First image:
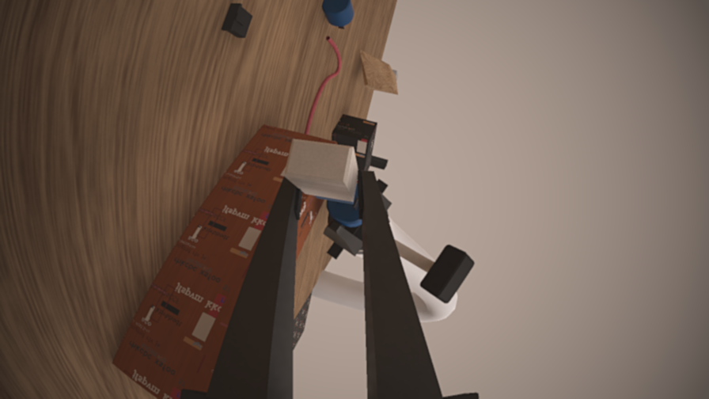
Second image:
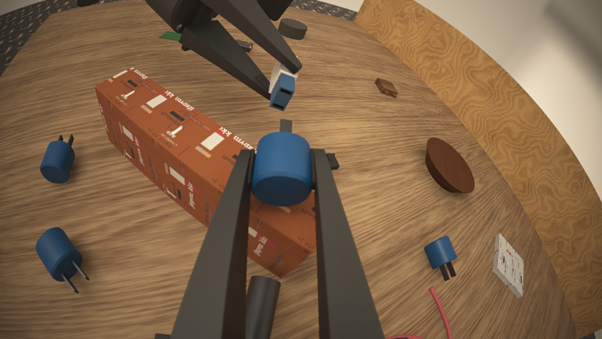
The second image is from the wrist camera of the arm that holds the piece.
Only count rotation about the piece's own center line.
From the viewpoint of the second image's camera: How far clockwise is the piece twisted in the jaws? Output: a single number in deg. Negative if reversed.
12
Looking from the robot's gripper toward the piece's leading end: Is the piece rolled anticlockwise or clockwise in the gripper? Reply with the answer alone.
Clockwise
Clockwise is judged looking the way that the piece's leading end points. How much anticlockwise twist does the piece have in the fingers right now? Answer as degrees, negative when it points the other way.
-12
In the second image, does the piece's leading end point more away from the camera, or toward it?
Away
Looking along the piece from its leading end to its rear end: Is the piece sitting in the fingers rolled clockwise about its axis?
No
